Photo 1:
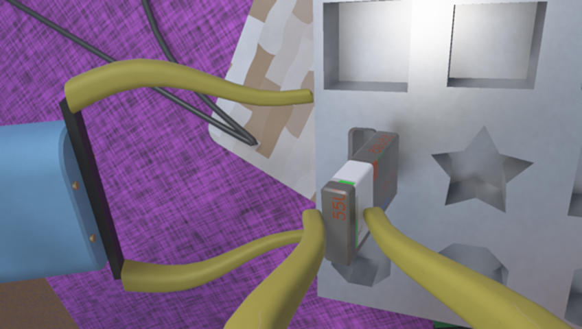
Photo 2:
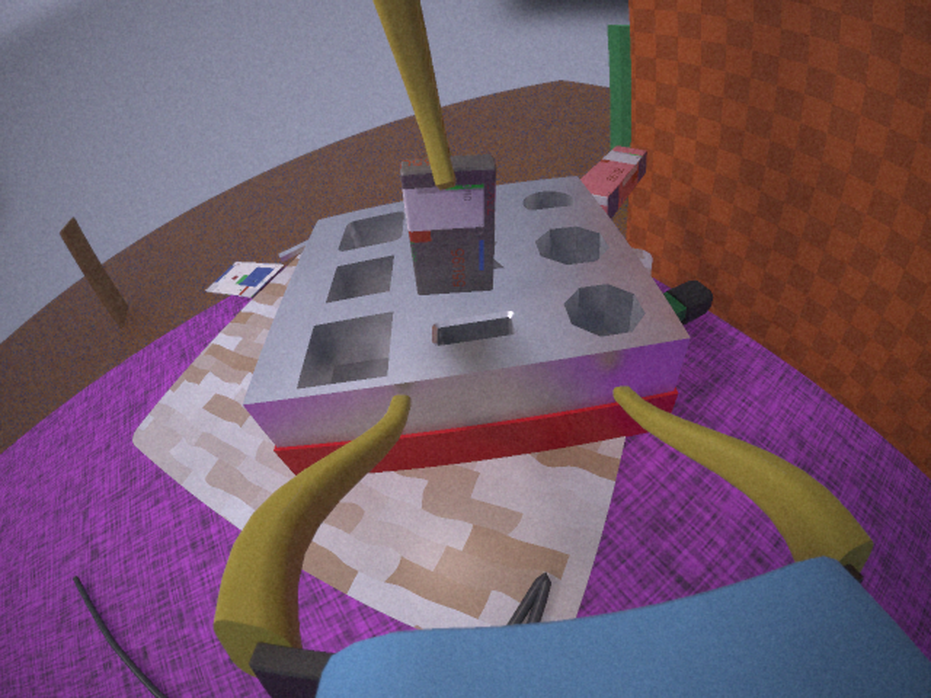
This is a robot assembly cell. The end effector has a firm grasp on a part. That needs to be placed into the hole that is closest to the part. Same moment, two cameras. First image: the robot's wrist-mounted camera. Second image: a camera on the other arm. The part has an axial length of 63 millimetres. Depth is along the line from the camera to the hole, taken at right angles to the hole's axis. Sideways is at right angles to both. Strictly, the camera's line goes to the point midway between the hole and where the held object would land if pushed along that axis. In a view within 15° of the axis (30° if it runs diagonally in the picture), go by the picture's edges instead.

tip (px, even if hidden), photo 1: [387, 163]
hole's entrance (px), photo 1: [362, 162]
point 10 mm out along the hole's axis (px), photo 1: [358, 168]
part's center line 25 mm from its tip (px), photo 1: [369, 185]
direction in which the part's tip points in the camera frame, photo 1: [0.49, -0.41, 0.77]
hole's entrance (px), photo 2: [474, 327]
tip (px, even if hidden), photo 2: [454, 285]
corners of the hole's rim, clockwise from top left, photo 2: [435, 324], [510, 313], [515, 331], [436, 343]
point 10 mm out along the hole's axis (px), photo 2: [471, 310]
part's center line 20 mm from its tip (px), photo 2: [452, 251]
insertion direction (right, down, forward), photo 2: [0.15, 0.70, 0.70]
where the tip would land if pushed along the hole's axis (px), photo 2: [459, 308]
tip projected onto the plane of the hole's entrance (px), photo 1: [391, 154]
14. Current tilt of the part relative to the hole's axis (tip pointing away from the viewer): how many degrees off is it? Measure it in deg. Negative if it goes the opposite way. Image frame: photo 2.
9
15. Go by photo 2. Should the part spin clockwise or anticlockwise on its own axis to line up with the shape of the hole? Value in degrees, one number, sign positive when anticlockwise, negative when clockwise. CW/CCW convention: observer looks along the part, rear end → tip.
1
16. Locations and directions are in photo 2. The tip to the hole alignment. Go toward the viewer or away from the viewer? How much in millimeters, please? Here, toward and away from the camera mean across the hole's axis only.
toward, 15.6 mm
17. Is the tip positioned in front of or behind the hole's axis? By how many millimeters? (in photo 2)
behind, 15.6 mm
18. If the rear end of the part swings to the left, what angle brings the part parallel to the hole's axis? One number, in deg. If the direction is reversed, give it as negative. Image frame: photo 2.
6
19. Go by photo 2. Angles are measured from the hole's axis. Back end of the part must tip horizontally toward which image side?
Left
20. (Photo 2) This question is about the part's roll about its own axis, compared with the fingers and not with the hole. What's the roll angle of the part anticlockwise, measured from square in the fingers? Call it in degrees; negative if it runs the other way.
3
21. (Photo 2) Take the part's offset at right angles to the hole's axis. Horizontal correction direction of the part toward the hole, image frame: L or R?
R
